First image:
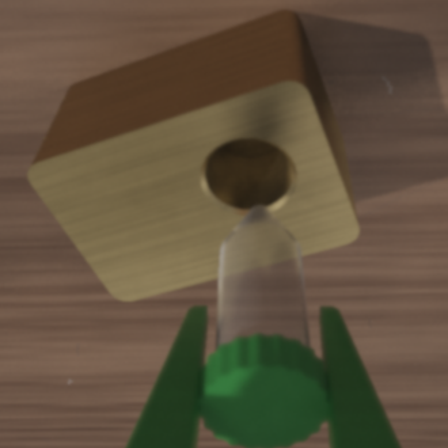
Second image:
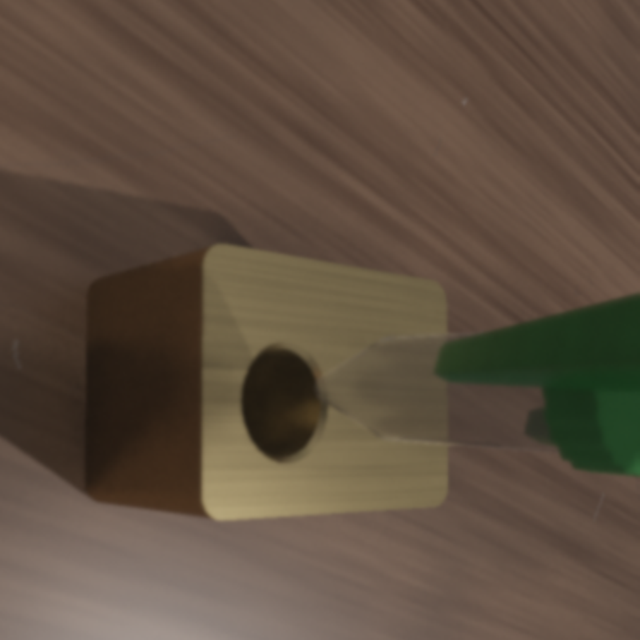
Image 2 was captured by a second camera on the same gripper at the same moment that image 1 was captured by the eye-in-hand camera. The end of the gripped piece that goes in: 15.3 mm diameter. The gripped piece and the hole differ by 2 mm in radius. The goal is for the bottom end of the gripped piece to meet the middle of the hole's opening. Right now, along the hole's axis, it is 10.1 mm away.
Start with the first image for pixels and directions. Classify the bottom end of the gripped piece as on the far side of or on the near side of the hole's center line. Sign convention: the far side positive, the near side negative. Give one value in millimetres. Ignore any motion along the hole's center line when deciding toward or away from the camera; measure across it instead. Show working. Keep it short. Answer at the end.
The first image: tip at (259, 212), hole at (248, 178)
The second image: tip at (323, 387), hole at (286, 402)
Let g be the gap along the axis, d the offset away from the first image's camera, and s the offset to the right in the first image
s ≈ 2.5 mm
In the first image it looks 7.0 mm out along the axis: 0.59 g + 0.8 d - 0.01 s = 7.0
In the second image it looks -2.2 mm across the axis (down is positive): -0.91 d - 0.42 s = -2.2
Solving: g = 10.2 mm, d = 1.3 mm
=> 1.3
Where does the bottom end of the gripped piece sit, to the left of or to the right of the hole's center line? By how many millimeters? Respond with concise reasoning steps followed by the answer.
Tip at (259, 212), hole at (248, 178)
Gap along the axis ≈ 10.1 mm
Pushed straight in, it lands at (260, 183)
Its miss has a component of 11.3 px right
Scale that way ≈ 4.6 px/mm
Offset = 11.3 / 4.6 = 2.5 mm
=> 2.5 mm right
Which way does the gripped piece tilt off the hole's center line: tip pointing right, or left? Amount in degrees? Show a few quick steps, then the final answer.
Tip at (259, 212)
30 mm back along its center line: (262, 317)
If it were straight, that would be at (258, 325)
The difference has a component of 3.1 px right
At about 5.93 px/mm, that's 3.1 / 5.93 = 0.5 mm
Its tail end leans asin(0.5 / 30) = 1° that way, so its tip points left
=> 1° left
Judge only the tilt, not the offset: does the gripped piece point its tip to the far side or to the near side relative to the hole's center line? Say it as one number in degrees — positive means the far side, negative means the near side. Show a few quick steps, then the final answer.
If it were straight, the gripped piece would be seen about 39° from end-on
It's seen about 36° from end-on
Its tail end leans 39 - 36 = 3° to the near side, so its tip points to the far side
=> 3
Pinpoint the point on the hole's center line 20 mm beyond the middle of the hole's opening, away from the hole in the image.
(246, 240)
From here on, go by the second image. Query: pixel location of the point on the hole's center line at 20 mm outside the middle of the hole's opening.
(381, 399)
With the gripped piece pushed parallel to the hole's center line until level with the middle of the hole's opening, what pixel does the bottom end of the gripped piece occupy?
(278, 390)
